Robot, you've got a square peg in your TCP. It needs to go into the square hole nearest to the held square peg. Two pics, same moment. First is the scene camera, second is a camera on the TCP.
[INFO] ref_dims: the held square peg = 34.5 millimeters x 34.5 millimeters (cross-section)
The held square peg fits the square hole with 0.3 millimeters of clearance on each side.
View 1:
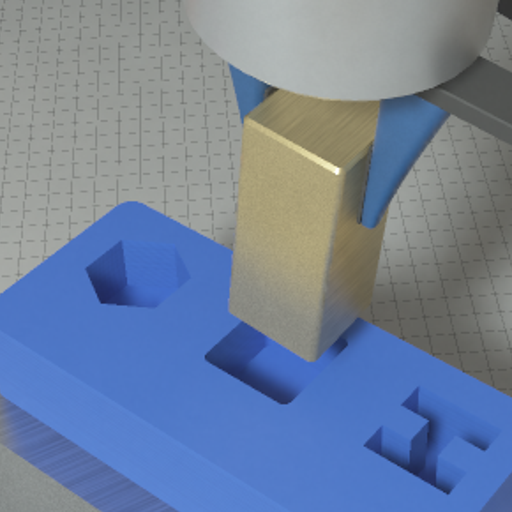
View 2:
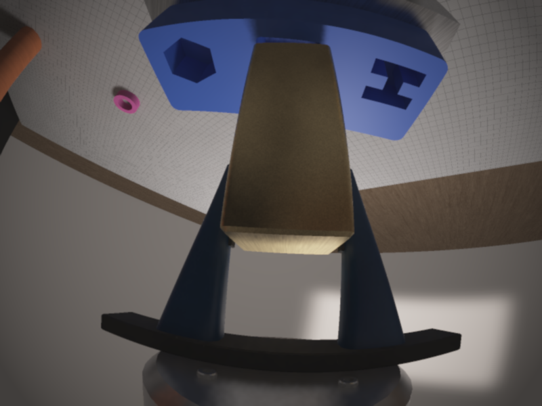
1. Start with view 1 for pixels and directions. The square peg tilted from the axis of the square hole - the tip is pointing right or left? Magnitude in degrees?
5° left
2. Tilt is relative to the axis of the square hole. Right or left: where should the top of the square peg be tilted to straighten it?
left
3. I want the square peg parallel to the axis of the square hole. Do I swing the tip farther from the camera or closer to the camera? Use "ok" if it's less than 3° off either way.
Closer
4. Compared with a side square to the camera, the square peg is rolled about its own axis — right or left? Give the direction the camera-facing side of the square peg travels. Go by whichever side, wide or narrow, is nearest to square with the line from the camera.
Left
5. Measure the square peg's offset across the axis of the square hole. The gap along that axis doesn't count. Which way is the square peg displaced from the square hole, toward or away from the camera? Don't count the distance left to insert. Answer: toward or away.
away
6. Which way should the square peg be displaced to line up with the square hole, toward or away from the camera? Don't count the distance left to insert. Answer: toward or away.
toward
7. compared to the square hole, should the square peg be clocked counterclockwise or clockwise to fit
clockwise
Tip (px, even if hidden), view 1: x=299, y=307
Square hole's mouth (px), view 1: x=276, y=350
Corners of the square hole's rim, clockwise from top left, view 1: x=201, y=358, x=267, y=297, x=351, y=342, x=285, y=407
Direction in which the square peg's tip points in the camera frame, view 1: [-0.09, 0.70, 0.71]
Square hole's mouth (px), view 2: x=288, y=64
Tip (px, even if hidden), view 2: x=291, y=70
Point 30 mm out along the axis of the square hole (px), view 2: x=279, y=99
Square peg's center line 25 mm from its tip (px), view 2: x=291, y=104
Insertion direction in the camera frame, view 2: [0.19, -0.92, 0.34]
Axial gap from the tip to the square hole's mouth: 15.9 mm
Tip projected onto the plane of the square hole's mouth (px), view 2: x=295, y=54
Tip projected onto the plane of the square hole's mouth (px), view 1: x=300, y=341
